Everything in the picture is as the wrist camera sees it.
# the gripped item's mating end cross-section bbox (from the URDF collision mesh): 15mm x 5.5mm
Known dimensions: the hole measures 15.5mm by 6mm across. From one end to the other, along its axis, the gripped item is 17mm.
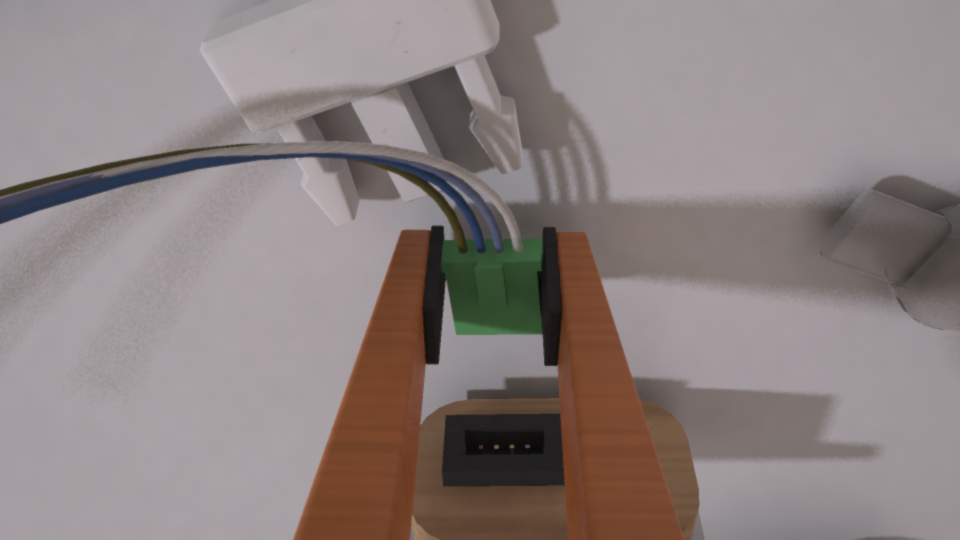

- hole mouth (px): (504, 441)
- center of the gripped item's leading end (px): (500, 324)
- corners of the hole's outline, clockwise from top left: (464, 429), (543, 429), (545, 454), (463, 454)
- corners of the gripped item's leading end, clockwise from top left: (460, 314), (543, 313), (542, 335), (456, 336)
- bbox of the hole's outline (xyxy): [463, 429, 545, 454]
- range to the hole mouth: 16.0 cm
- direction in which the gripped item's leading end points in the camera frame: [0.11, 0.76, 0.64]
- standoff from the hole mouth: 26.8 mm
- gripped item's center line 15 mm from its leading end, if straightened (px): (498, 258)
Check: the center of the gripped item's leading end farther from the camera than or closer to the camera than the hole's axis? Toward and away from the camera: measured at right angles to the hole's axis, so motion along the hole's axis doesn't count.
farther
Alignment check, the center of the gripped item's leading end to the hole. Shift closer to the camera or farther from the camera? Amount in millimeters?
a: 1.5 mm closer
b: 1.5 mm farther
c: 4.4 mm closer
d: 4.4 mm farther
c
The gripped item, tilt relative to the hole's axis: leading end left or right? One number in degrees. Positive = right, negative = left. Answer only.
4
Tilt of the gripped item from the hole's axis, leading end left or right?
right
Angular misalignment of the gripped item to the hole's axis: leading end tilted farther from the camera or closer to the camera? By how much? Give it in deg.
0°
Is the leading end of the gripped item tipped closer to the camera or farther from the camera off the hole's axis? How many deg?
0°
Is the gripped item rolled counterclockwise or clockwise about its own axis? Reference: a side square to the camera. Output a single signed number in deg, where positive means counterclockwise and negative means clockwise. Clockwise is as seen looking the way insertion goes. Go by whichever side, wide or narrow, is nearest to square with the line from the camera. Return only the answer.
-10
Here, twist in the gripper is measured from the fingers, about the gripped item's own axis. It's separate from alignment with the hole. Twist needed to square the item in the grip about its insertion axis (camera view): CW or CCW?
CCW
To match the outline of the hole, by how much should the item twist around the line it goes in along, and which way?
Anticlockwise, 5°.
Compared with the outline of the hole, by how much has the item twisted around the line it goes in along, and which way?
Clockwise, 5°.
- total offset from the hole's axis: 4.4 mm
